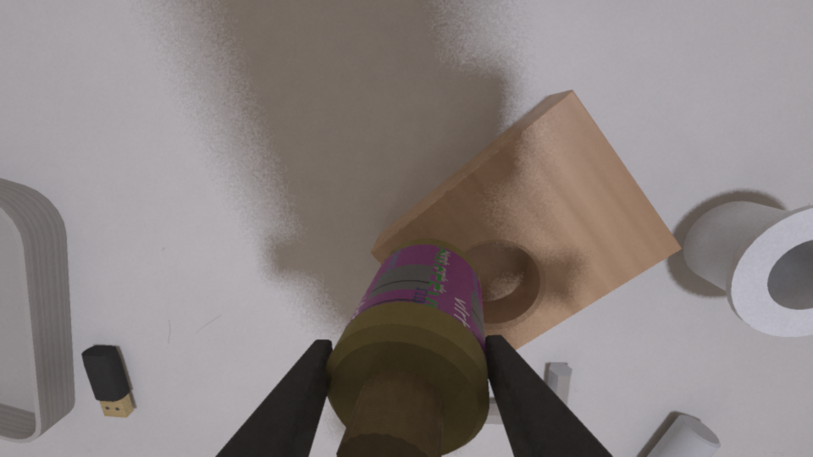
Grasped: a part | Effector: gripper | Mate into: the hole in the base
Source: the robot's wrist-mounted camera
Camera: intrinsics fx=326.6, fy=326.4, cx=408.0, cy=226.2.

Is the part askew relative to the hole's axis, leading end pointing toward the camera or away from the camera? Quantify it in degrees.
0°
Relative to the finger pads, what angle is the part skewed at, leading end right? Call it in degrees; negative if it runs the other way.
10
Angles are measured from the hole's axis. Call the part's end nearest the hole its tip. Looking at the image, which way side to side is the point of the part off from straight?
Right
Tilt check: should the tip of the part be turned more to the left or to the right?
left
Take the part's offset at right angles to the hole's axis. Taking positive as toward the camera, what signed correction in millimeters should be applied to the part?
-12.1 mm
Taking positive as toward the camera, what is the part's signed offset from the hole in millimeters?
+12.1 mm
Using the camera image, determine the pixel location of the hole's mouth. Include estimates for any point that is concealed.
[494, 286]
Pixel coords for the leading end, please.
[429, 283]
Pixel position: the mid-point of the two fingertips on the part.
[408, 352]
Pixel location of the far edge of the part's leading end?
[437, 320]
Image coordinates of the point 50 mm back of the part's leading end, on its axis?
[395, 429]
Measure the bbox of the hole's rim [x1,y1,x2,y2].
[448, 243, 541, 326]
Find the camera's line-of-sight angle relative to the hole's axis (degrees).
29°
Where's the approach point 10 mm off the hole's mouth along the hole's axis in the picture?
[499, 301]
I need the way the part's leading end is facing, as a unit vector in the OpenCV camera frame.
[0.17, -0.32, 0.93]
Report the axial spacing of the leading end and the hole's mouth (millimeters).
13.1 mm
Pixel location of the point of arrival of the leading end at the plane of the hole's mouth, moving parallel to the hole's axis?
[429, 265]
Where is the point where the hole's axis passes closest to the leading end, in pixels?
[501, 306]
